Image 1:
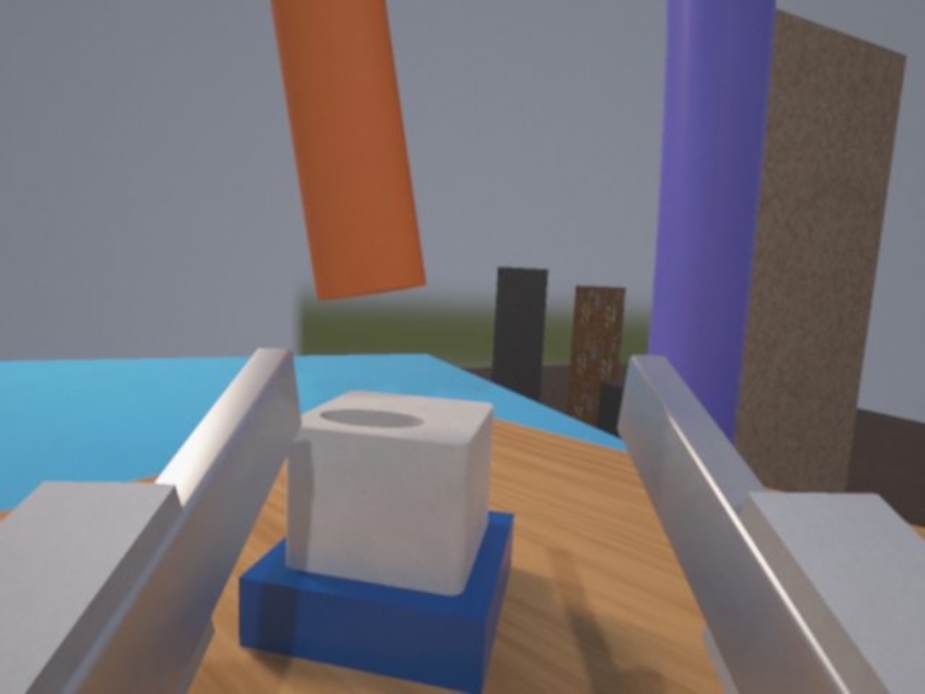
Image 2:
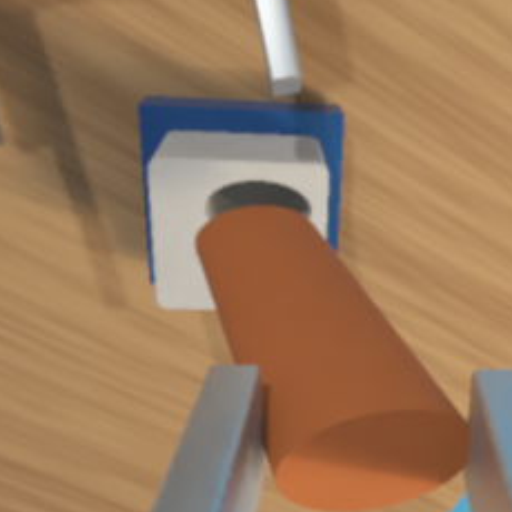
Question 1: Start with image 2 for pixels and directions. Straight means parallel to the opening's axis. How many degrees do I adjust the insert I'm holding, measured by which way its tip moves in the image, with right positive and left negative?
11°
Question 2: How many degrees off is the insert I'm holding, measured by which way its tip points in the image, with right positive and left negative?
-11°
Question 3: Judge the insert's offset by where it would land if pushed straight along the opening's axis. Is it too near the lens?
Yes
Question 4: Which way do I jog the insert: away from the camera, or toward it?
away
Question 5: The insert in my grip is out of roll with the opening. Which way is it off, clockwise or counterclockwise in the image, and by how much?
Counterclockwise, by 3°.
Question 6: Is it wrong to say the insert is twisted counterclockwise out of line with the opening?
No
